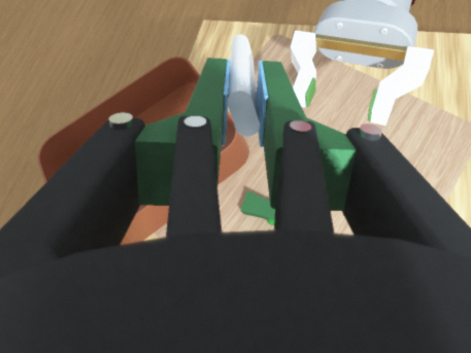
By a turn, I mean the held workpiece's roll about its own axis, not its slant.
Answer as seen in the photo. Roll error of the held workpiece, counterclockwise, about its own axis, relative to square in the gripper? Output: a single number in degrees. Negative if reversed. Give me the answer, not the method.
+19.1
